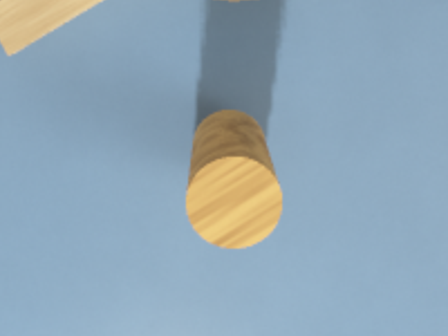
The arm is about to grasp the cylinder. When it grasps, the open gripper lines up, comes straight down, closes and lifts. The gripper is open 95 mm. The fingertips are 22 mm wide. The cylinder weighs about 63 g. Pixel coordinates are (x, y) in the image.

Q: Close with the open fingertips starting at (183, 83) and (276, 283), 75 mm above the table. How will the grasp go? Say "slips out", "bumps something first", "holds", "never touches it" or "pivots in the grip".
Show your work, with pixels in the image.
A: Way in: clear.
The fingers overlap it by 22 mm from their tips.
Width at the pads: 36 mm
Once gripped, the pads press on it head-on.
Weight: about 63 g
Center of mass: (231, 170), 1 mm horizontally from the middle of where it's gripped
The pads can hold that.
Answer: holds
